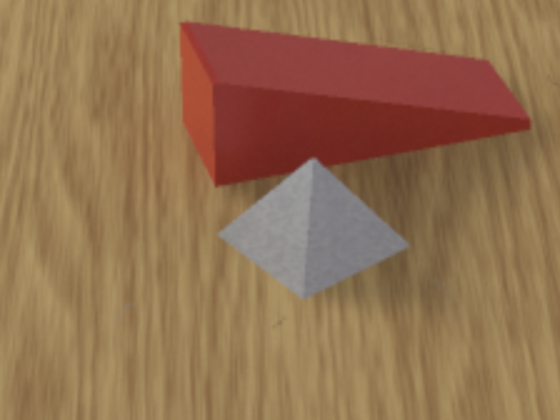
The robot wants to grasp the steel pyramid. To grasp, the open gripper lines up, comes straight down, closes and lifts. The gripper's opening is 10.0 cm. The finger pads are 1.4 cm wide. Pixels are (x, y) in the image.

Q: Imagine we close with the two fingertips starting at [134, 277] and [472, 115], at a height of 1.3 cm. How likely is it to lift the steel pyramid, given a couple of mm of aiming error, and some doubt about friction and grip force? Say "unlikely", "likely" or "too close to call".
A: too close to call
